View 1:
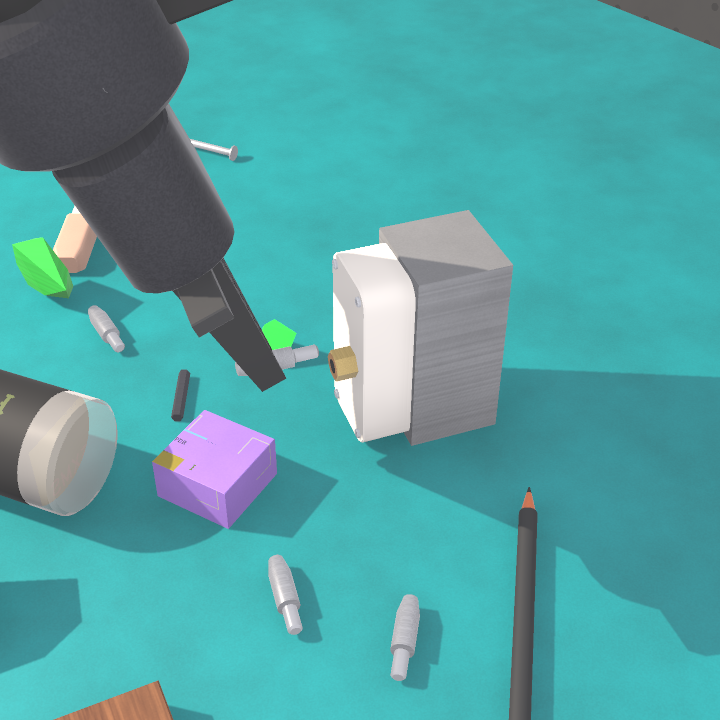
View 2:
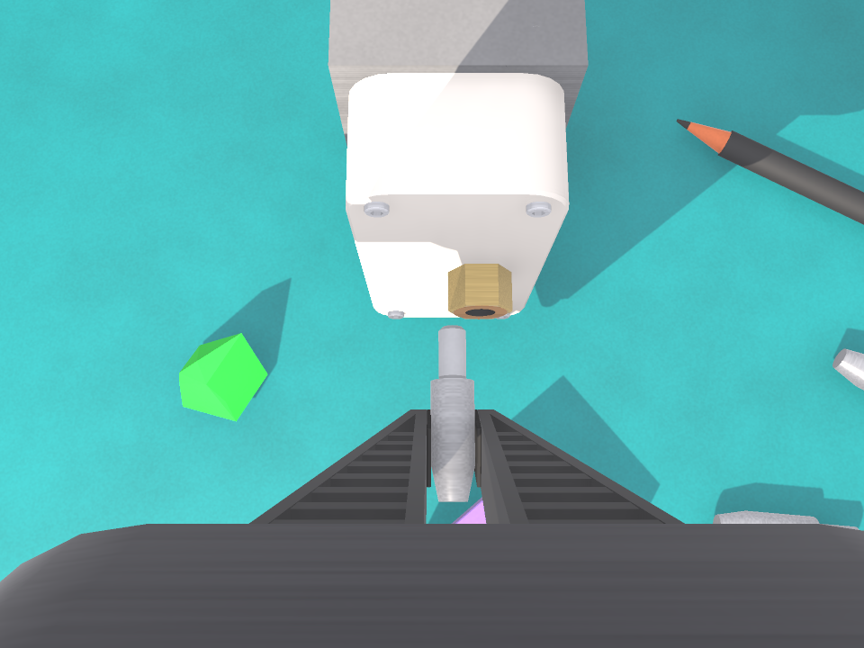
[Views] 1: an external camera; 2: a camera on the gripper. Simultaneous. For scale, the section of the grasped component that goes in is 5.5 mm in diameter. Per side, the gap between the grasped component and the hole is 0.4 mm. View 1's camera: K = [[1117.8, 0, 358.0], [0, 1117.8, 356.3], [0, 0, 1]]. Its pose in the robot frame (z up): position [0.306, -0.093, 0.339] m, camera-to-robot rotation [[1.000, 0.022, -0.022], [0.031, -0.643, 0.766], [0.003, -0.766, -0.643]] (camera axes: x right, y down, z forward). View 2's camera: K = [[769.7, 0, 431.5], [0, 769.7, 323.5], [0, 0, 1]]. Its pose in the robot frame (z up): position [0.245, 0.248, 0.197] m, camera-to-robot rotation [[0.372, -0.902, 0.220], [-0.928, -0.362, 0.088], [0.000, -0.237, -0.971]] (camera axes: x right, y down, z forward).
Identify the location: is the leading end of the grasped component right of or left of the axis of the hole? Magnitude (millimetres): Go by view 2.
Left, 5.8 mm

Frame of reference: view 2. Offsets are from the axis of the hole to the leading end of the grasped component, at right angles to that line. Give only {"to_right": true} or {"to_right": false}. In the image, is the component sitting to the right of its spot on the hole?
{"to_right": false}

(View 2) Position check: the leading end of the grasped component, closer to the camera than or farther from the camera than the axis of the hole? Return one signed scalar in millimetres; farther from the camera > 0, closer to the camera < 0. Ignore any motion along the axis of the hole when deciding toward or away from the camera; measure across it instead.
-5.1

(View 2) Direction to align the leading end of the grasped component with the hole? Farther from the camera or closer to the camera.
Farther

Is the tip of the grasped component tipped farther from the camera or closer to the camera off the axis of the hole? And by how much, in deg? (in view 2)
0°
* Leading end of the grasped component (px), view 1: (317, 350)
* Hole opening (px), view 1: (332, 366)
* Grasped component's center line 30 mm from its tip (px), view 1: (246, 366)
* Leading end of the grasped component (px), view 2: (452, 327)
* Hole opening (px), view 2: (480, 312)
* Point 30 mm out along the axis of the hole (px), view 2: (482, 458)
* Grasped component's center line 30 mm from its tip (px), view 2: (453, 479)
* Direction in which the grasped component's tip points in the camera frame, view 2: [0.00, -0.97, 0.24]
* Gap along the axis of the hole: 4.3 mm
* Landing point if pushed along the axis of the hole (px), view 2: (452, 306)
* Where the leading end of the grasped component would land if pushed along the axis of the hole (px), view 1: (327, 348)
